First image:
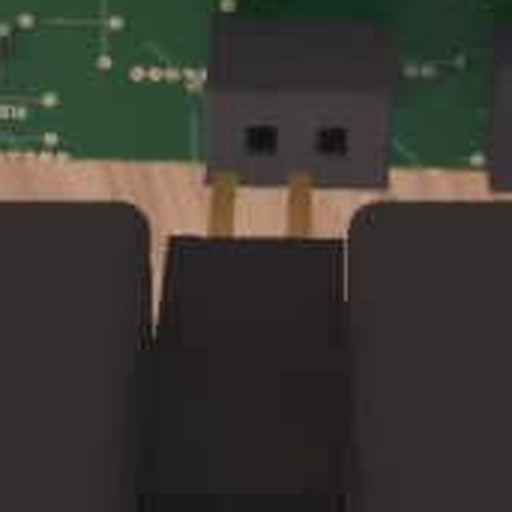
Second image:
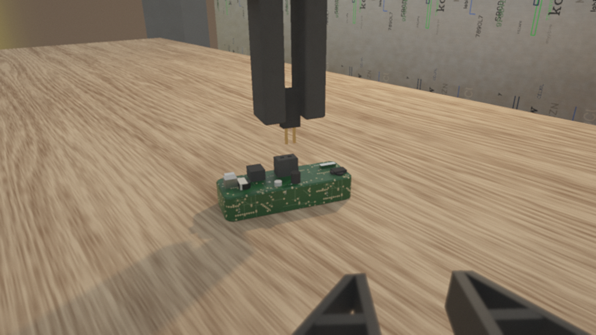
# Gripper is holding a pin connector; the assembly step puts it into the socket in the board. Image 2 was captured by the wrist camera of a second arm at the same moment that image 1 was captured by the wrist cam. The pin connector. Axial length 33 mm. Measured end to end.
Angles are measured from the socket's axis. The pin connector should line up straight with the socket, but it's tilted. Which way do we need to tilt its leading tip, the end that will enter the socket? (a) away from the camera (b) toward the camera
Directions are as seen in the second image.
a

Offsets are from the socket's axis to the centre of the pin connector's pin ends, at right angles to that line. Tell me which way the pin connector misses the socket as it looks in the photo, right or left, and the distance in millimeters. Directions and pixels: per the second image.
Right, 3.0 millimeters

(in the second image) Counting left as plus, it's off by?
-3.0 mm

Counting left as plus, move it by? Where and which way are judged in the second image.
3.0 mm

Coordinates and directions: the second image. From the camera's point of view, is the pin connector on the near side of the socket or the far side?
The near side.

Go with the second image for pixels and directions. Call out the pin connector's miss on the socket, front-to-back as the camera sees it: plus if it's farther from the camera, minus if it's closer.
-1.4 mm

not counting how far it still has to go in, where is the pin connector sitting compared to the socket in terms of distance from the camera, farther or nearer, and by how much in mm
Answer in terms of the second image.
nearer, 1.4 mm
